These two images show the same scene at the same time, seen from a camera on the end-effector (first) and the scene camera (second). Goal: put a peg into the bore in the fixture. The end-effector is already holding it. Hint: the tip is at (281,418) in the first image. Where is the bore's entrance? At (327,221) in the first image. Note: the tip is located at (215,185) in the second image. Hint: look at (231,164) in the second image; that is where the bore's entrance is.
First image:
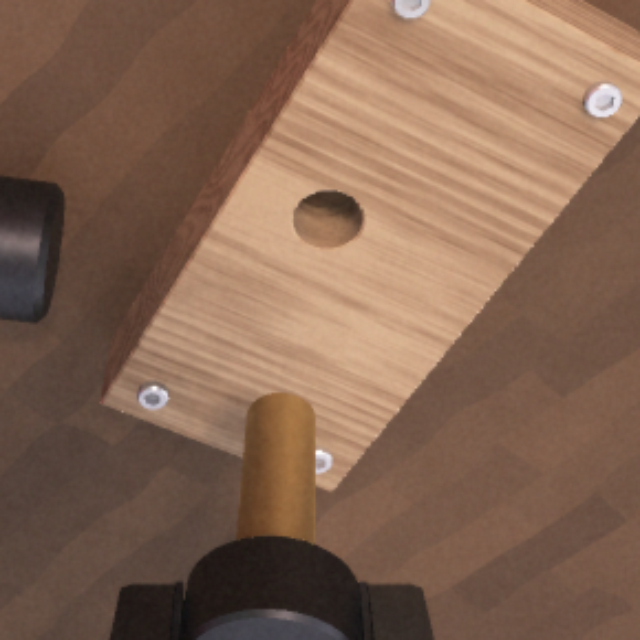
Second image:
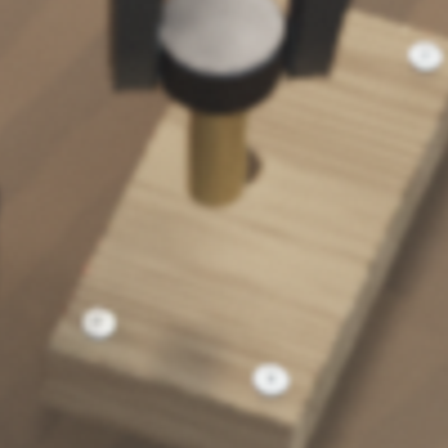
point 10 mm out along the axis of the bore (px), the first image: (332,270)
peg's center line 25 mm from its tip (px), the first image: (272,601)
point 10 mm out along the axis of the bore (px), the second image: (236,118)
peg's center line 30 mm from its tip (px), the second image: (220,39)
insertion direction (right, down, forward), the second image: [0.03, 0.59, 0.81]
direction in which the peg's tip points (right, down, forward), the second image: [0.07, 0.58, 0.81]
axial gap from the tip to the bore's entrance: 16.0 mm
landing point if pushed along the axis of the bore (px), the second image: (207,259)
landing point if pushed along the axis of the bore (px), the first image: (279,330)

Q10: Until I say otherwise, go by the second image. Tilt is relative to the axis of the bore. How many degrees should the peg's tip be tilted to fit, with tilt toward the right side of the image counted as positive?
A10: -3°

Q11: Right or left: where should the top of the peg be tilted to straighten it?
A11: right

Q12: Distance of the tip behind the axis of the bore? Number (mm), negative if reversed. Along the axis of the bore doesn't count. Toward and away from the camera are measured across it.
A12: -17.9

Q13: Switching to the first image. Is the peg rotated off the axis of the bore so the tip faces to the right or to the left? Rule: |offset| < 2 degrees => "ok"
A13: right

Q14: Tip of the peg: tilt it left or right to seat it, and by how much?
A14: Left by 3°
